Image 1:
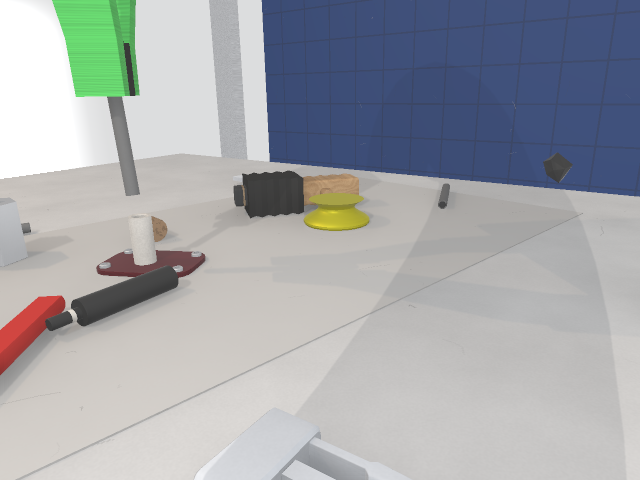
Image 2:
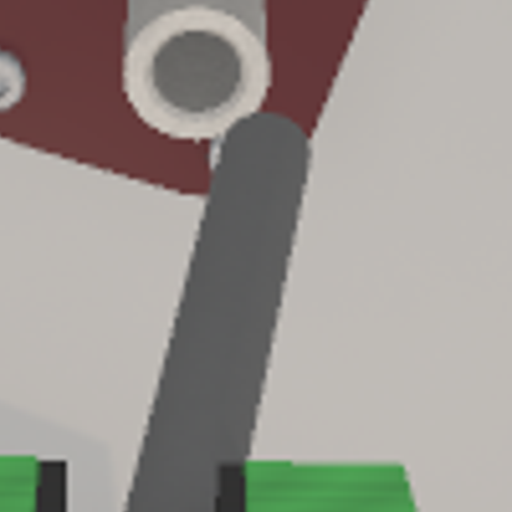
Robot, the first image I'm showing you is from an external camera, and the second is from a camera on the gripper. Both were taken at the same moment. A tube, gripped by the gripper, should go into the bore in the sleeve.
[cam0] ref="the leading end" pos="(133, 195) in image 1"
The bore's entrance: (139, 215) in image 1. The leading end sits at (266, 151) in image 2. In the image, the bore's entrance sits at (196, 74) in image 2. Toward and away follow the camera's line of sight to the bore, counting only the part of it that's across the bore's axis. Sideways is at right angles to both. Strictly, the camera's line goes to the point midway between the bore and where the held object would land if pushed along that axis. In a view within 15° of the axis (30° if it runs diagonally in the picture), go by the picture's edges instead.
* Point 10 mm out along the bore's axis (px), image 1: (136, 195)
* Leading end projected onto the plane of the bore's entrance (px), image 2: (262, 82)
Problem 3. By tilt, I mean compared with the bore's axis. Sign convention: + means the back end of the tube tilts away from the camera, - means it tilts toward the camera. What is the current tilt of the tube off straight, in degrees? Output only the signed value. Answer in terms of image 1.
+9
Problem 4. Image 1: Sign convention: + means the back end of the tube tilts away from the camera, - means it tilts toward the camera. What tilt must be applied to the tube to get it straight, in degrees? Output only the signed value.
-9
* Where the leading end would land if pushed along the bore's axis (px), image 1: (136, 218)
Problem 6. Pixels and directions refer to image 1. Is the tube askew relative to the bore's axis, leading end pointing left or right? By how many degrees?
3 degrees right
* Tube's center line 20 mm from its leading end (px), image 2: (227, 314)
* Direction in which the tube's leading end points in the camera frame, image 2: [0.15, -0.57, 0.81]
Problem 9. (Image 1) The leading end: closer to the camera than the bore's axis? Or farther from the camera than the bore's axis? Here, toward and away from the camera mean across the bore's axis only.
Closer
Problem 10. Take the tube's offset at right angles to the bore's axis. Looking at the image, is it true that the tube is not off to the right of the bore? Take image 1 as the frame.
Yes
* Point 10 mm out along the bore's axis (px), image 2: (196, 135)
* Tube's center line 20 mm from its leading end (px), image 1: (125, 152)
